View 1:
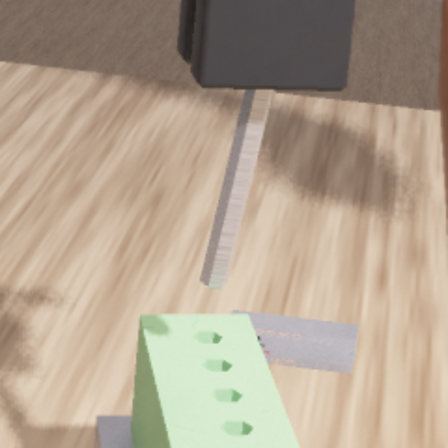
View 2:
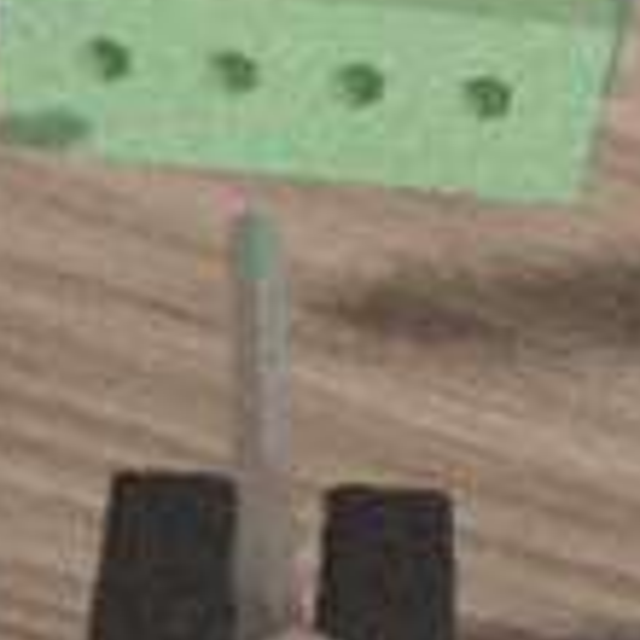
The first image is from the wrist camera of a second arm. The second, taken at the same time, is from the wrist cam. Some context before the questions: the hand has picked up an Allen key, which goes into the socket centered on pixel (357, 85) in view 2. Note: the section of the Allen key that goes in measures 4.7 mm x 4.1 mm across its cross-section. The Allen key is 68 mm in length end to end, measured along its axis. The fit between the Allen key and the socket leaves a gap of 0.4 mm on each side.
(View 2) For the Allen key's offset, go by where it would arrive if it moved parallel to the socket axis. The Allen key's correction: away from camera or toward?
Toward the camera.
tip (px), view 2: [253, 228]
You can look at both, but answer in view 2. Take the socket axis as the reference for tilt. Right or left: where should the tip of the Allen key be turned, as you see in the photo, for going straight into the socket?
right
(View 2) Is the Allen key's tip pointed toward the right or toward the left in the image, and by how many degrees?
Toward the left, 5°
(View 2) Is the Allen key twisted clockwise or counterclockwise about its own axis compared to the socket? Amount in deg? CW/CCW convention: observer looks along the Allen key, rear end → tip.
2° counterclockwise
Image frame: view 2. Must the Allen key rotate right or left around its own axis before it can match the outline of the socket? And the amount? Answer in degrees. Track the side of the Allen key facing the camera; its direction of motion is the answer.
2° right
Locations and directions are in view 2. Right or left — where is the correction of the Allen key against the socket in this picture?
Right
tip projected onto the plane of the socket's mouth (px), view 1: [204, 374]
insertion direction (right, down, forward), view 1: [-0.10, 0.98, 0.19]
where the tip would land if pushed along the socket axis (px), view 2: [265, 99]
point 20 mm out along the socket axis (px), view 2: [350, 247]
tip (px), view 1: [212, 283]
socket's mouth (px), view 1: [226, 395]
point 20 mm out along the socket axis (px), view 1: [237, 281]
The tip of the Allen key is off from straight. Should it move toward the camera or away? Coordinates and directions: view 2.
toward
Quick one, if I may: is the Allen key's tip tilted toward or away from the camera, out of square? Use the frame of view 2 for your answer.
Away
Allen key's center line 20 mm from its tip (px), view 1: [239, 173]
